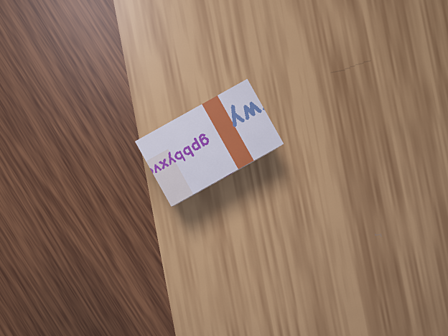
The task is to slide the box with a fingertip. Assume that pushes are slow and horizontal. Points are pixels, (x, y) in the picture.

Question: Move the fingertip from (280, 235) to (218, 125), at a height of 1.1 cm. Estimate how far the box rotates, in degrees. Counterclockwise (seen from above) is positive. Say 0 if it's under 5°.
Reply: 41

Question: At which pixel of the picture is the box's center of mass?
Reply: (208, 145)

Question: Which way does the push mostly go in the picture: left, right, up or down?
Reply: up
